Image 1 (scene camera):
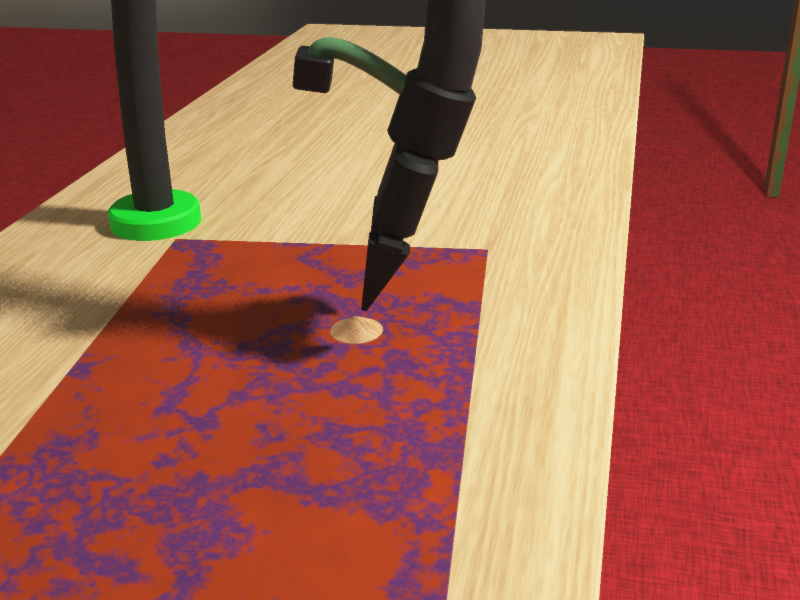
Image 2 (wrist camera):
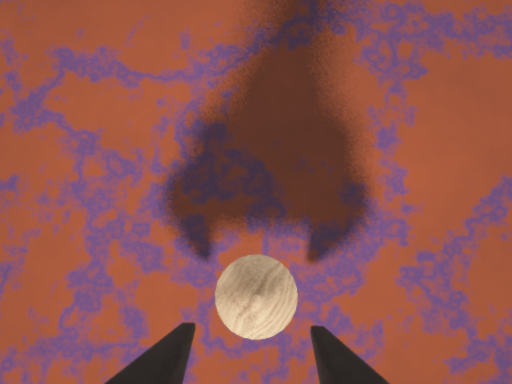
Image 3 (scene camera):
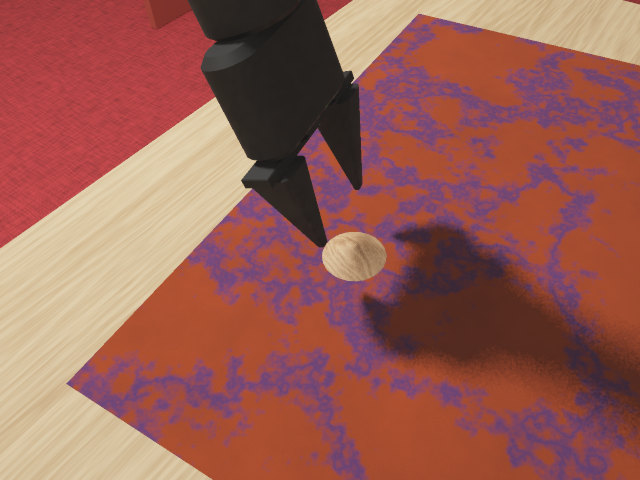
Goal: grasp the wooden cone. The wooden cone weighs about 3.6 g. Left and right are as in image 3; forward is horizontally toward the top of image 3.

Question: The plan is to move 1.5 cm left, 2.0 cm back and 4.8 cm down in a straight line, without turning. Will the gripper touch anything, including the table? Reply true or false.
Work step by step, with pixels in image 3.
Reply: Path of the gripper's tip: (341, 214) to (320, 287)
Height above the table: 3.4 cm to -1.4 cm
After 3.5 cm, a finger hits the wooden cone at (344, 237).
Answer: true
